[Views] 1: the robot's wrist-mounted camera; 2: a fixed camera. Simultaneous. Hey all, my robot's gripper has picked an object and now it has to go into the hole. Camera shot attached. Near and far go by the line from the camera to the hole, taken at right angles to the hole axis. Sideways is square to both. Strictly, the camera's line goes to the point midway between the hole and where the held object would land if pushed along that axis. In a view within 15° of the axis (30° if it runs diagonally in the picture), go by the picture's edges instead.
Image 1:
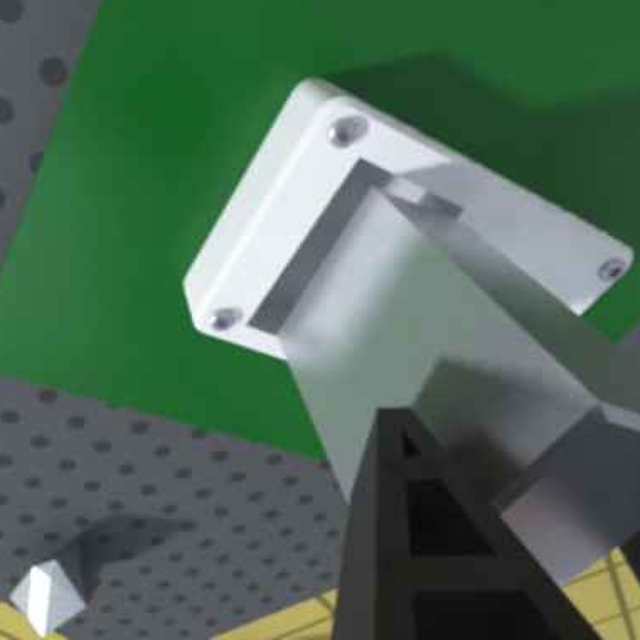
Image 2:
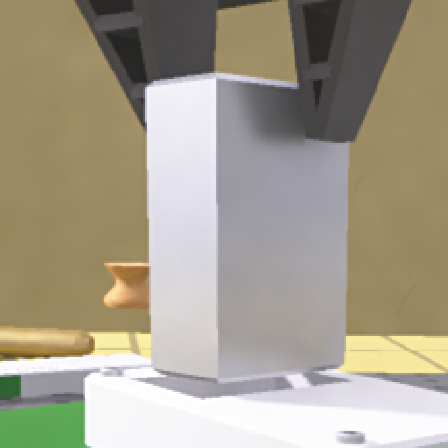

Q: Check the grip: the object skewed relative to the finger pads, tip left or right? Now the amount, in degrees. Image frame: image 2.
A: 3 degrees left
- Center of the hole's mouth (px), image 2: (242, 380)
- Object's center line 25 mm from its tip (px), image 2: (249, 253)
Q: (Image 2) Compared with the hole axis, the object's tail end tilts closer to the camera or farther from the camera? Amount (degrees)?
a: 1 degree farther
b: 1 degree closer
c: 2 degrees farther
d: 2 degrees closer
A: c
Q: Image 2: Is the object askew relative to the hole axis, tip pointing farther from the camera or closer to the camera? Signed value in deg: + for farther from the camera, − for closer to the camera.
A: -2
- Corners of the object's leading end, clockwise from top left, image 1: (371, 191), (452, 223), (356, 352), (282, 329)
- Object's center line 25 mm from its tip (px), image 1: (419, 355)
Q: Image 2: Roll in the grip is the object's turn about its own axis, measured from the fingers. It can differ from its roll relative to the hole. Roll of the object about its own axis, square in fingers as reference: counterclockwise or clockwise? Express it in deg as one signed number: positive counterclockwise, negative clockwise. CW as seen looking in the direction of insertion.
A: -22
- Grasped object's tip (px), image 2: (250, 371)
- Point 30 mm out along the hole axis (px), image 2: (245, 240)
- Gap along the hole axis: 2.3 mm
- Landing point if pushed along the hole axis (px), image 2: (249, 381)
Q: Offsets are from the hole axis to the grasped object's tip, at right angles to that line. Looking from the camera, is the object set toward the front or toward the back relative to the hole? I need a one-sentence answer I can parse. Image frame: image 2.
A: It is set toward the front.
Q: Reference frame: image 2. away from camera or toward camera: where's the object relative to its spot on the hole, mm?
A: toward camera, 1.9 mm
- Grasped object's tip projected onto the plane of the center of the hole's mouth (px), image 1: (358, 273)
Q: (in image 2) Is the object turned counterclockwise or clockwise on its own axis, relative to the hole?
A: Counterclockwise
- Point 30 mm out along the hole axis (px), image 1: (421, 363)
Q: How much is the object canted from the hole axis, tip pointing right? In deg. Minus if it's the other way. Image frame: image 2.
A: 1
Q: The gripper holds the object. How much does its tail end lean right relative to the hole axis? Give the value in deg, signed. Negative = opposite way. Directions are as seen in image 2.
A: -1
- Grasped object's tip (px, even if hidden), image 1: (363, 279)
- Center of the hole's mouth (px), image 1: (349, 270)
